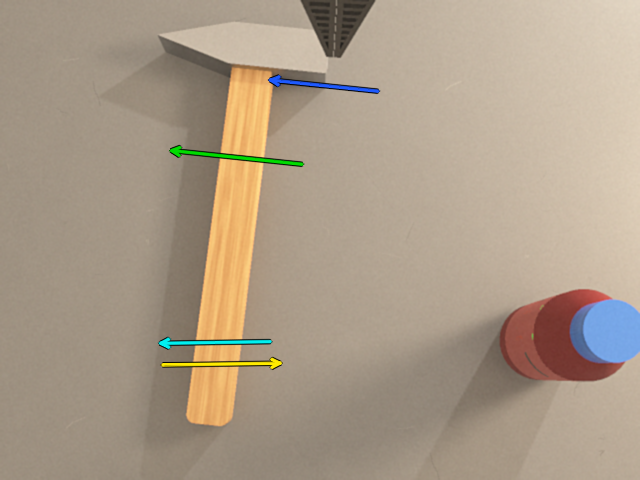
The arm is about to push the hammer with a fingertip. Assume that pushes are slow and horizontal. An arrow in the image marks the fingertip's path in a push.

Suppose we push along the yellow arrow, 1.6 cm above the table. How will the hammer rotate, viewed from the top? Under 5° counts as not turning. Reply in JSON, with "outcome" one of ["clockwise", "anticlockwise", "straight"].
{"outcome": "anticlockwise"}
